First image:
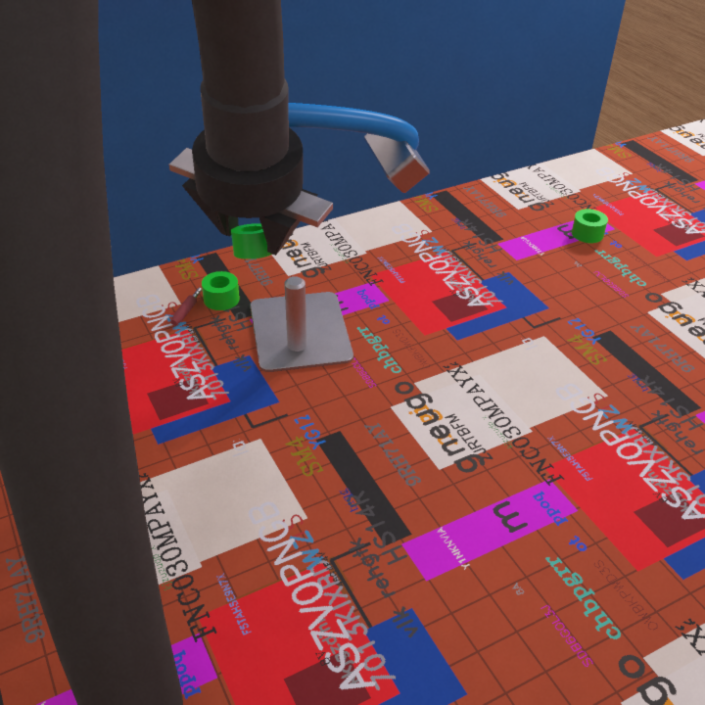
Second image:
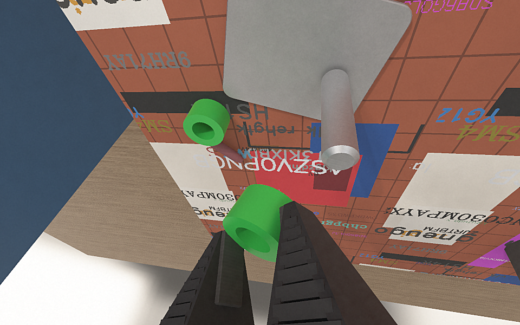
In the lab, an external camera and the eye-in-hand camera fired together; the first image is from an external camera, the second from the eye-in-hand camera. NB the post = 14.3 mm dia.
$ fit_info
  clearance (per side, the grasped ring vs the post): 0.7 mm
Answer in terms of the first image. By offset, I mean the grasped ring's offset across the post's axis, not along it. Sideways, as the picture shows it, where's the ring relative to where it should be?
Too far left

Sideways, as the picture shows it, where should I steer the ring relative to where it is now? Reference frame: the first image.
Further right

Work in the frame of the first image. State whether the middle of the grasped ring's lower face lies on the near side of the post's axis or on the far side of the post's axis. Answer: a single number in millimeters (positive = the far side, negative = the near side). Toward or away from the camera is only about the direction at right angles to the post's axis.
18

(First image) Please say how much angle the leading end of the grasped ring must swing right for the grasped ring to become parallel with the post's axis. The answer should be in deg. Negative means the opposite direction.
-2

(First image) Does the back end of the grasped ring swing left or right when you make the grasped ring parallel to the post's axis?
Right

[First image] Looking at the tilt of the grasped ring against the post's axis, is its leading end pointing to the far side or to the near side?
Near side

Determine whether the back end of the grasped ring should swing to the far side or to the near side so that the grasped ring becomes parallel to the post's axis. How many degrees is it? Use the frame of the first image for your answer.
Near side, 19°
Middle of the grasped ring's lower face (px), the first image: [254, 253]
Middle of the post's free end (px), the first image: [294, 280]
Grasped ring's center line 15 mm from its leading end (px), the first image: [251, 232]
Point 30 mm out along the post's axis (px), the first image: [293, 244]
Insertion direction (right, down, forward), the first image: [-0.01, 0.75, 0.66]
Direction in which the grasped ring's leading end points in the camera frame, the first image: [0.06, 0.92, 0.38]
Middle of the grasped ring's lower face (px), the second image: [272, 206]
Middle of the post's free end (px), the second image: [340, 161]
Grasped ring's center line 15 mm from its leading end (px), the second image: [255, 235]
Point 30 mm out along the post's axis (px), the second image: [345, 235]
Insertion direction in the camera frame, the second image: [0.17, -0.75, 0.63]
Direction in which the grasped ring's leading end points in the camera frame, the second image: [0.48, -0.64, 0.60]
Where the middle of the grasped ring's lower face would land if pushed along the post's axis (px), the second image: [275, 184]
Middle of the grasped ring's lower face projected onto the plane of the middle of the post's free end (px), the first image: [255, 267]

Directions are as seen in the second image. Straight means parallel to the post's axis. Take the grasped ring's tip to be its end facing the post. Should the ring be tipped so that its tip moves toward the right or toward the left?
Its tip should move toward the left.

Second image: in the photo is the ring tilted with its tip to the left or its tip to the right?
right

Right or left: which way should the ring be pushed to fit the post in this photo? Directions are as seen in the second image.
It should be pushed to the right.

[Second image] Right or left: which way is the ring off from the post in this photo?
It's off to the left.
